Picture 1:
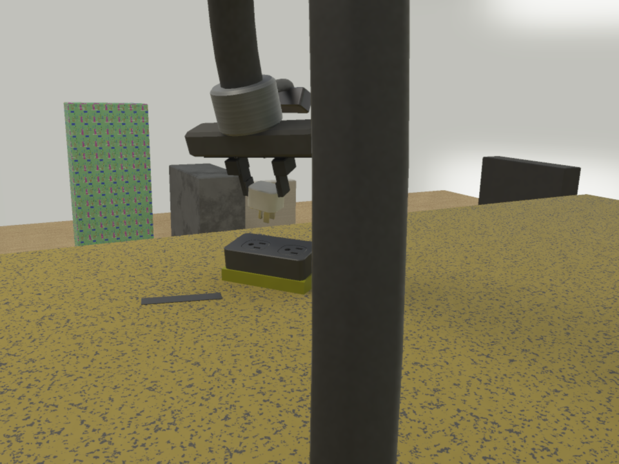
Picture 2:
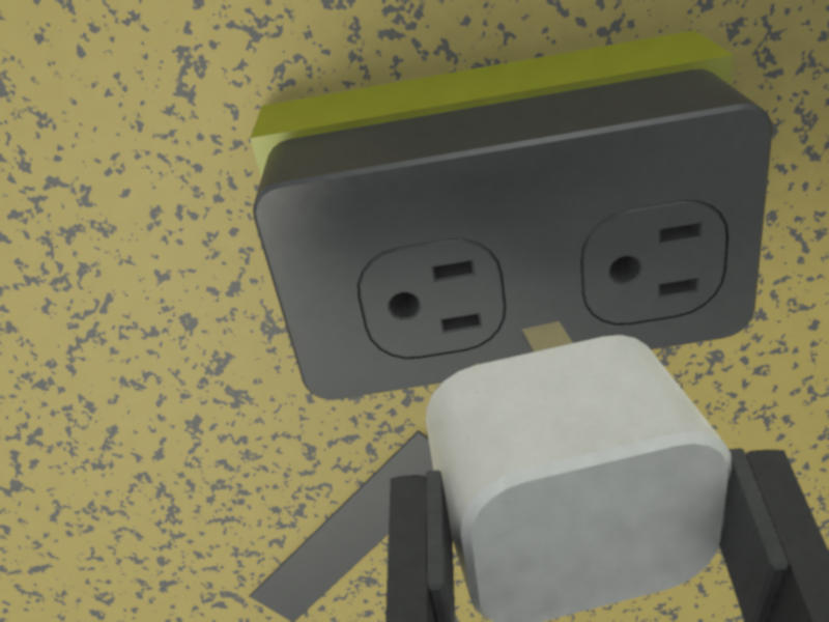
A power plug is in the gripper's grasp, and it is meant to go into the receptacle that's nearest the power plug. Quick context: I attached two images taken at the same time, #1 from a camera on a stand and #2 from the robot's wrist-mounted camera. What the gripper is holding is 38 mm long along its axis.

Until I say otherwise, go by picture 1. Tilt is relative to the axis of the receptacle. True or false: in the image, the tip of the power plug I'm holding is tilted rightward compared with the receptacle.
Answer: False
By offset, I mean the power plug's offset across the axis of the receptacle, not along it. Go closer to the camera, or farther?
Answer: Farther.
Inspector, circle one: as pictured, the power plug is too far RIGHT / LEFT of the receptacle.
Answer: Right
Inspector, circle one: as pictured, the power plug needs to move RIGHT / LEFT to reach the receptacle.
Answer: Left
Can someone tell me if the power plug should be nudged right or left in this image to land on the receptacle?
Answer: It should be nudged left.
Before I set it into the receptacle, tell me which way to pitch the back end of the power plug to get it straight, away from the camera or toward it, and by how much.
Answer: Away from the camera by 4°
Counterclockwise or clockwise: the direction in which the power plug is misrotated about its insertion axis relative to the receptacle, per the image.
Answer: clockwise
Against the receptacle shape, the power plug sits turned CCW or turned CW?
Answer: CW
